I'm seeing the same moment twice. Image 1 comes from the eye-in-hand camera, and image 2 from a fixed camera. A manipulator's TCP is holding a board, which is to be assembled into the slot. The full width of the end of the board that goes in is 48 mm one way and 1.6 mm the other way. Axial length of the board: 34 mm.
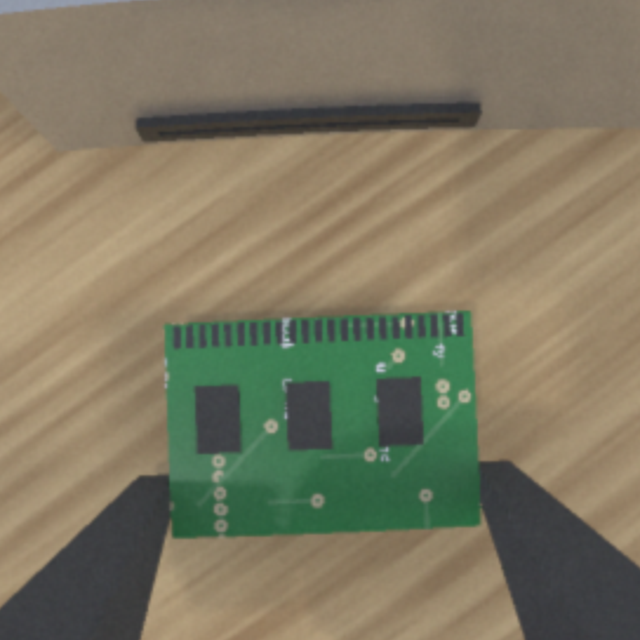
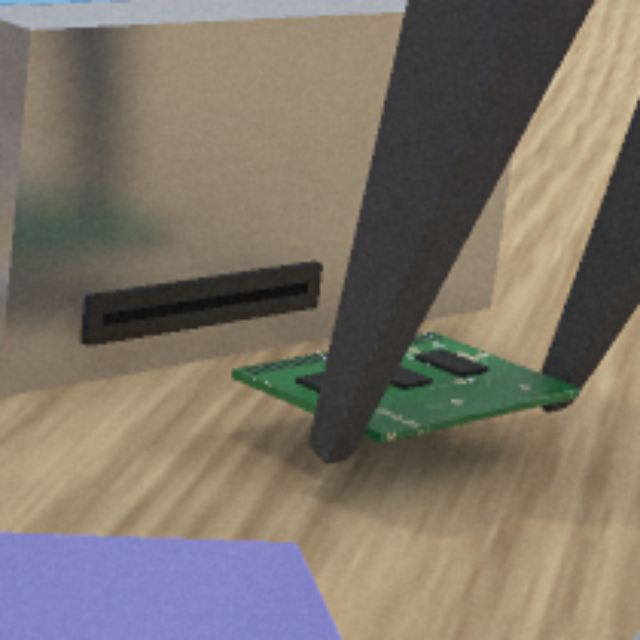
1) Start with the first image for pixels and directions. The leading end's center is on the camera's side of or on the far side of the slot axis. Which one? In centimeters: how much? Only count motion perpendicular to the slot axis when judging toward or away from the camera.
0.02 cm to the camera's side

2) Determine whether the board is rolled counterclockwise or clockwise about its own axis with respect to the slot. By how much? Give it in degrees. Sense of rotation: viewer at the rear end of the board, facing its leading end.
0.0°
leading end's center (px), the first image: (317, 317)
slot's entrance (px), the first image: (308, 125)
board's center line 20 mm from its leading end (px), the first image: (323, 446)
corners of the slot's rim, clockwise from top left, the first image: (157, 132), (459, 118), (458, 122), (159, 136)
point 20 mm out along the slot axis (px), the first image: (314, 247)
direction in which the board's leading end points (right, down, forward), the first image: [-0.04, -1.00, 0.07]
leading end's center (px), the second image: (335, 353)
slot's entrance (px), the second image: (209, 303)
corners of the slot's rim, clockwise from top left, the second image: (104, 313), (308, 281), (307, 293), (102, 326)
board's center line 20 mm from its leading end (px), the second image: (423, 389)
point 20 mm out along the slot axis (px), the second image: (289, 335)
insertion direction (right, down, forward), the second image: [-0.72, -0.27, 0.64]
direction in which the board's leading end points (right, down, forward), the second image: [-0.72, -0.27, 0.64]
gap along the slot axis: 3.11 cm
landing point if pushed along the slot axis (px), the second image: (210, 301)
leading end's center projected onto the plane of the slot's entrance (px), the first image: (308, 125)
